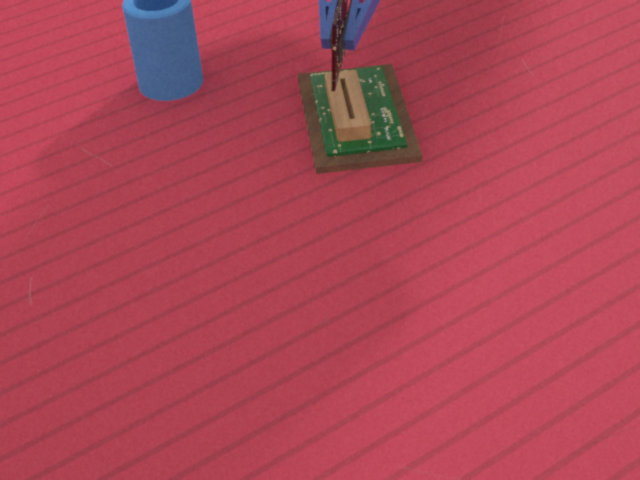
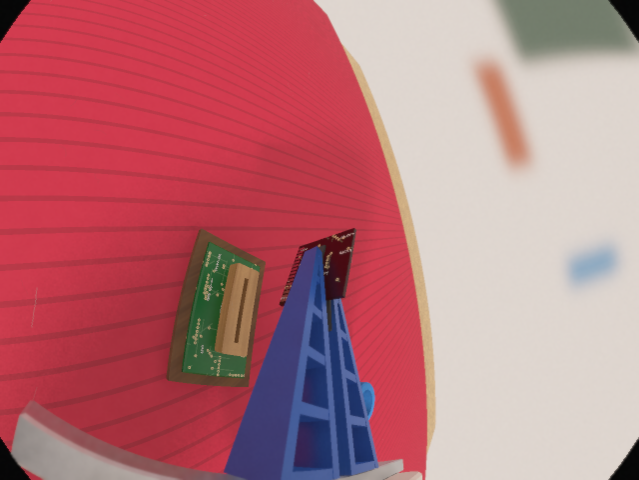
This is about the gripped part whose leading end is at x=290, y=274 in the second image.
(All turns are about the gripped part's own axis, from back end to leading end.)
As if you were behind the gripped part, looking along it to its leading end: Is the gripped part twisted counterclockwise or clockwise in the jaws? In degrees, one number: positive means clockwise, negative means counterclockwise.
-2.1
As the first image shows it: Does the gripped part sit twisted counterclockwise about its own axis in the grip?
yes
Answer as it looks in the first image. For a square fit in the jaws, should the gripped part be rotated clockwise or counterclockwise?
clockwise
